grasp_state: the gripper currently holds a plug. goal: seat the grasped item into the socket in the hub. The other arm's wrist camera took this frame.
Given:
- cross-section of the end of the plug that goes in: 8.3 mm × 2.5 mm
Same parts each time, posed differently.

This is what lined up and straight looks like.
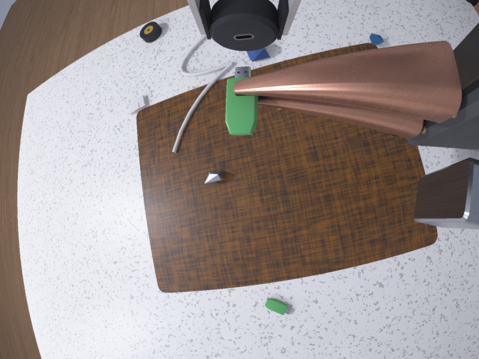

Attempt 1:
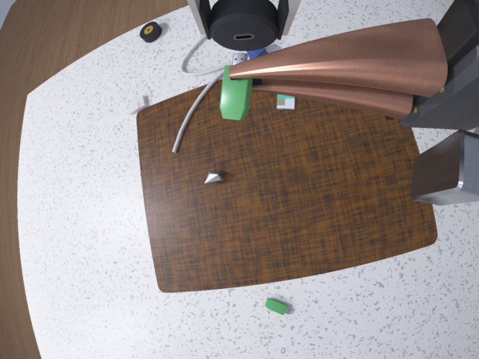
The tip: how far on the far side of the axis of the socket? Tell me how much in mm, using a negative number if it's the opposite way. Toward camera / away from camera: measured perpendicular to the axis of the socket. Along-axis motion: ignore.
0.4
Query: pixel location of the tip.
(240, 53)
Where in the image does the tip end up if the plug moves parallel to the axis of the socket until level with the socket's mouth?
(241, 37)
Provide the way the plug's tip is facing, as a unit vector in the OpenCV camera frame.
[0.11, -0.96, -0.25]

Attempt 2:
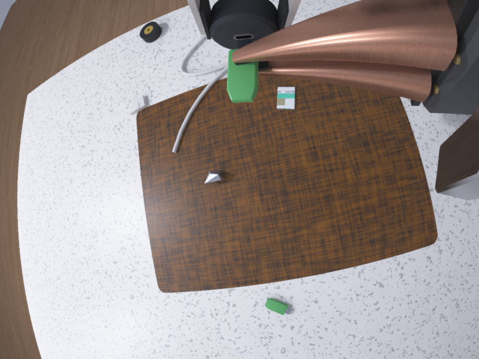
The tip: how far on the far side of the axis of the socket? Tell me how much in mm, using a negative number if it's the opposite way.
0.0
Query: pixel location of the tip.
(243, 40)
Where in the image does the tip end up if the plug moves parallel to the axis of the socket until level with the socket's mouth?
(243, 37)
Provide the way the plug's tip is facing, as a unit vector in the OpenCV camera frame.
[0.03, -1.00, 0.02]

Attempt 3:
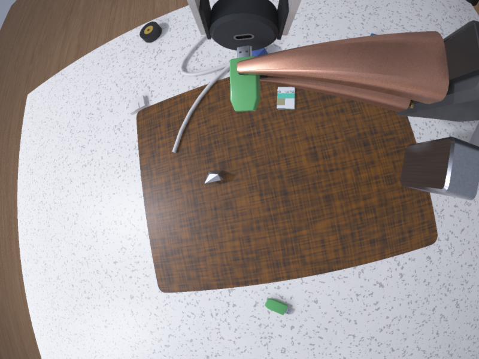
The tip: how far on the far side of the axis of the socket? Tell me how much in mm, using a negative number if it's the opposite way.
1.8
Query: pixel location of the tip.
(244, 46)
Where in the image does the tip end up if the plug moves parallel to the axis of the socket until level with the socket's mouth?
(244, 38)
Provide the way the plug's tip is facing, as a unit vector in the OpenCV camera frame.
[-0.01, -0.99, -0.15]

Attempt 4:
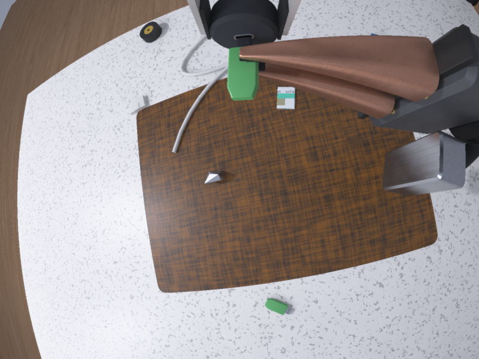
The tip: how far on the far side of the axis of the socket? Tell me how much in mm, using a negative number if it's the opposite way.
-0.1
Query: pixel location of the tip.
(244, 38)
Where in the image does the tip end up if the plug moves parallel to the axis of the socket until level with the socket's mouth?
(244, 36)
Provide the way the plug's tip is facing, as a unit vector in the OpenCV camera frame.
[0.03, -1.00, 0.02]

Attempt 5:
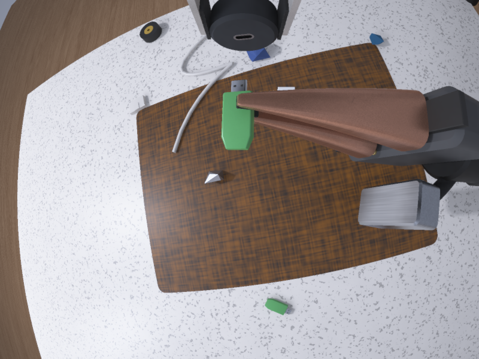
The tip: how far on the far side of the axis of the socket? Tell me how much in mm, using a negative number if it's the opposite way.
1.0
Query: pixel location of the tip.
(239, 80)
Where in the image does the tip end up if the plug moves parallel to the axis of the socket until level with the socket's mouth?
(240, 37)
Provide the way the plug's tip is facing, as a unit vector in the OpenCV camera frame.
[0.03, -1.00, 0.02]

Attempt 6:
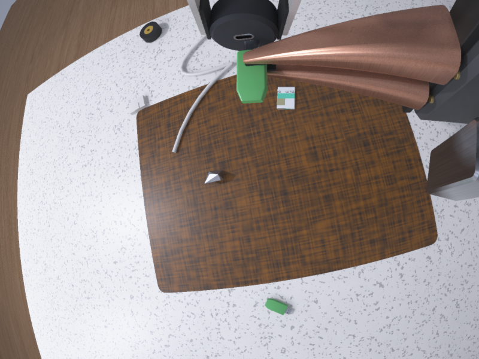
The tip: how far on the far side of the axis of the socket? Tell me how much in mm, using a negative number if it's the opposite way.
1.3
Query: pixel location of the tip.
(251, 41)
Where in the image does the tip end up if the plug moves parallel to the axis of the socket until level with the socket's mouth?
(251, 38)
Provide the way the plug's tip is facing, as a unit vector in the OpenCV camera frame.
[0.01, -1.00, 0.01]
